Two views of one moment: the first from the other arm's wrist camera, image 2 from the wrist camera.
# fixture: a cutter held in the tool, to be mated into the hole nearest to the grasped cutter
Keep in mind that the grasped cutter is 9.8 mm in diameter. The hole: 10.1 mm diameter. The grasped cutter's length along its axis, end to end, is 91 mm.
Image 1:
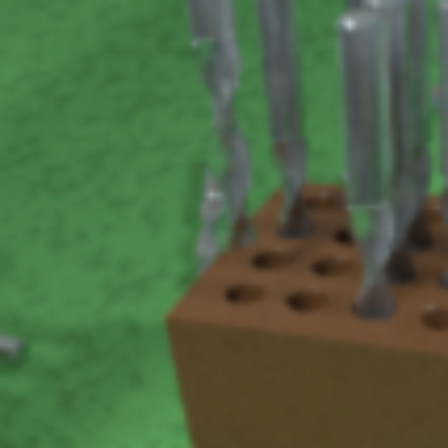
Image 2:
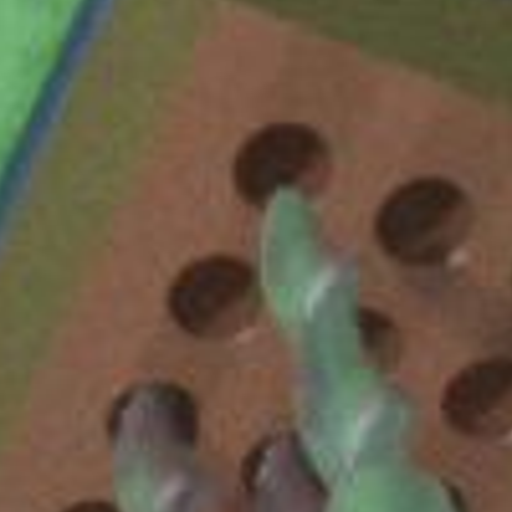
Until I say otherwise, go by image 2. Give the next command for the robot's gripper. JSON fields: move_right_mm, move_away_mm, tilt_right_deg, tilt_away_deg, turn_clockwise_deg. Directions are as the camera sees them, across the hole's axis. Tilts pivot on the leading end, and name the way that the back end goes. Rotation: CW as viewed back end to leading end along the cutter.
{"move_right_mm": 0.0, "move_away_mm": -0.1, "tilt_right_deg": 0, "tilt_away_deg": 0, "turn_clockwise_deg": 0}
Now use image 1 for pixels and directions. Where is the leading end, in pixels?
(239, 243)
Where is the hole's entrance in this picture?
(246, 291)
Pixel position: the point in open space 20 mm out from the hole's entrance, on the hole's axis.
(236, 217)
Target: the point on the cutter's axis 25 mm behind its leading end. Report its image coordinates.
(227, 144)
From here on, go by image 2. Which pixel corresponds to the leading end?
(301, 229)
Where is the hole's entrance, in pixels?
(284, 171)
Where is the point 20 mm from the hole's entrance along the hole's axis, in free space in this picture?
(310, 259)
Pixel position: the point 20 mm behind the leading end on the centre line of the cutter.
(330, 327)
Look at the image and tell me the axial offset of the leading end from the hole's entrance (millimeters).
13.3
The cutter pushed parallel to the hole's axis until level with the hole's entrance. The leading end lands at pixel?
(284, 172)
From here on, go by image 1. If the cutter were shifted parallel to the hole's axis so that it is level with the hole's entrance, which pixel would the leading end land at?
(246, 291)
